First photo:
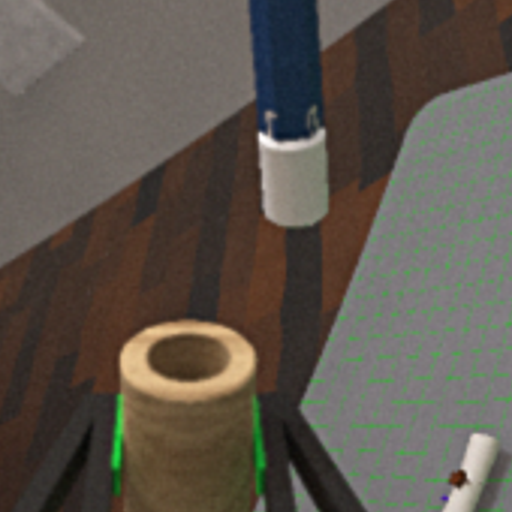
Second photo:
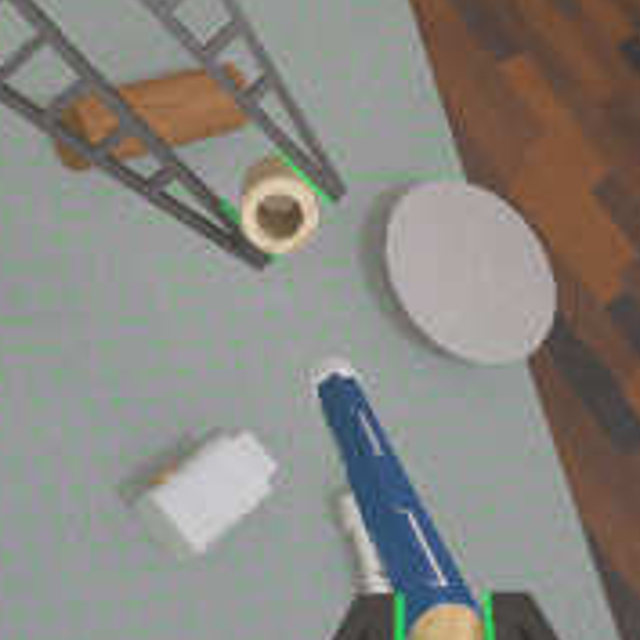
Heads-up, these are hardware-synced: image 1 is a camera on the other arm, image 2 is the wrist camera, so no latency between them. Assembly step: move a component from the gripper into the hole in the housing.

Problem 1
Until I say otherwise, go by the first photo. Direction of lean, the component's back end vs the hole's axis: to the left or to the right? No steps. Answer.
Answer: Left

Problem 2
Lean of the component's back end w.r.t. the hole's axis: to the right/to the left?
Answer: Left

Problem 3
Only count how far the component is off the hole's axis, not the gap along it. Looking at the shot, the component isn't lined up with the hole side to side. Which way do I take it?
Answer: Left

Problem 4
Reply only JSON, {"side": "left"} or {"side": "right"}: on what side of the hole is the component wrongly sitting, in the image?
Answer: {"side": "right"}

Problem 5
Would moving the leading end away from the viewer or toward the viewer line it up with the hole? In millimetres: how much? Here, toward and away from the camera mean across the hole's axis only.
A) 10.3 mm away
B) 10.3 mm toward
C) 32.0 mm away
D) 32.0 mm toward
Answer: D
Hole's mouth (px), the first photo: (188, 356)
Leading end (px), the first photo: (296, 214)
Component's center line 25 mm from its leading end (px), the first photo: (286, 53)
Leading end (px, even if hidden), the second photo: (331, 377)
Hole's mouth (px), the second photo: (279, 216)
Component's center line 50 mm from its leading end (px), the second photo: (360, 443)
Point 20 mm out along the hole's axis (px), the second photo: (280, 237)
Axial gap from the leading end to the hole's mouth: 1.2 mm
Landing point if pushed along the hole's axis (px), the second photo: (331, 375)
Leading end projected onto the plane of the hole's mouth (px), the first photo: (296, 222)

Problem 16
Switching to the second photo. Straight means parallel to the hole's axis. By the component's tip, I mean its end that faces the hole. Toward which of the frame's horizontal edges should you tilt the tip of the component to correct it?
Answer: Toward the top edge
